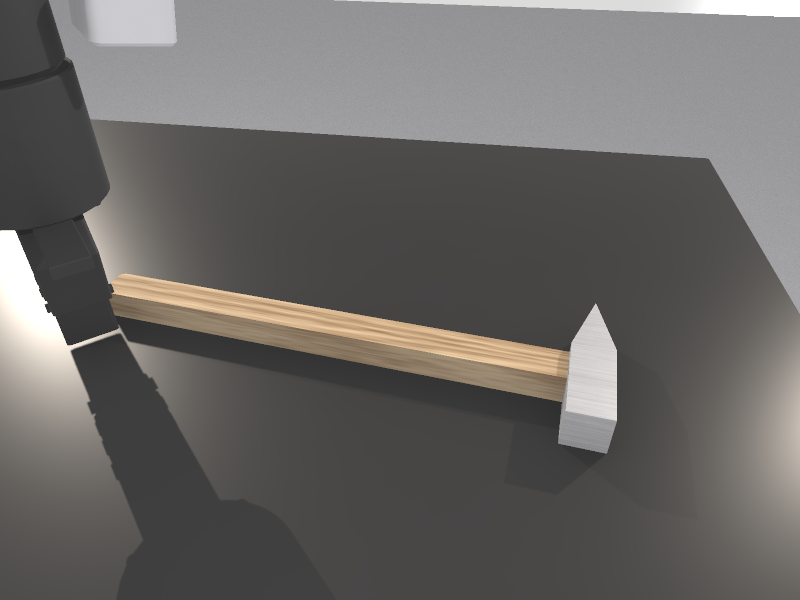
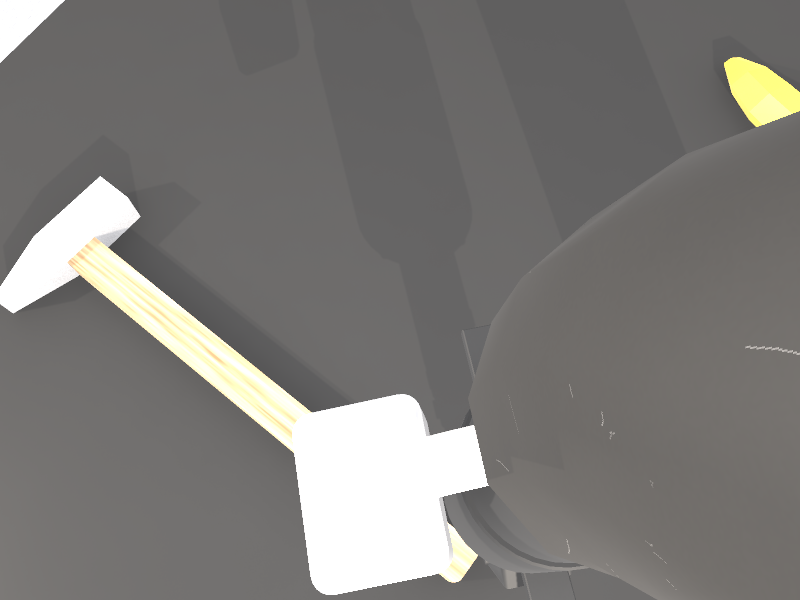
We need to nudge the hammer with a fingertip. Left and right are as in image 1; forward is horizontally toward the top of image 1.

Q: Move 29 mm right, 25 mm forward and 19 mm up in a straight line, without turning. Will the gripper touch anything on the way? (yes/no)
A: yes
